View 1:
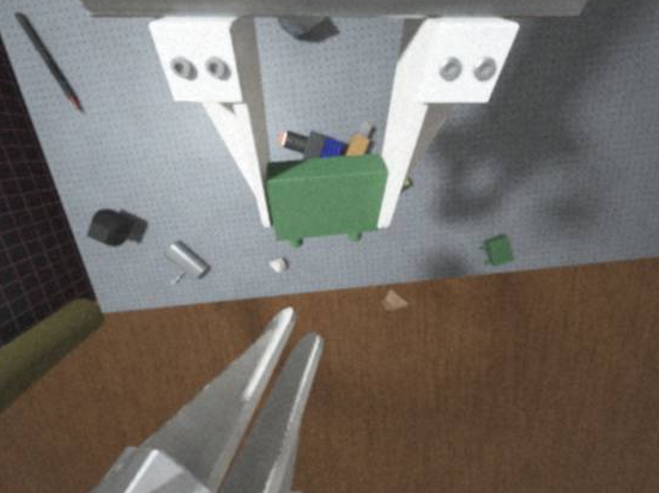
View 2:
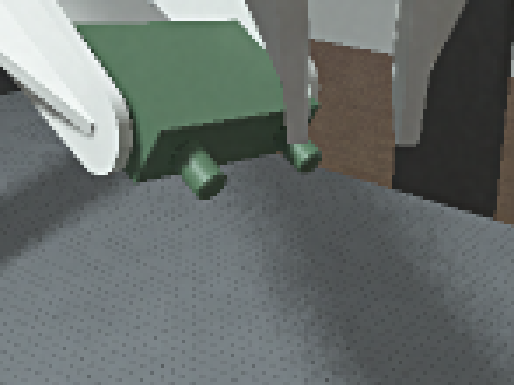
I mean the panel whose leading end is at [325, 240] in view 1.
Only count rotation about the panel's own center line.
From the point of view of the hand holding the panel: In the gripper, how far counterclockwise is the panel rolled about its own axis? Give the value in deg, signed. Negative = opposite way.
7
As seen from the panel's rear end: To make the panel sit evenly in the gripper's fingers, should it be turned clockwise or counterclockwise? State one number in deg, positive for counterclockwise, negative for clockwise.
-7
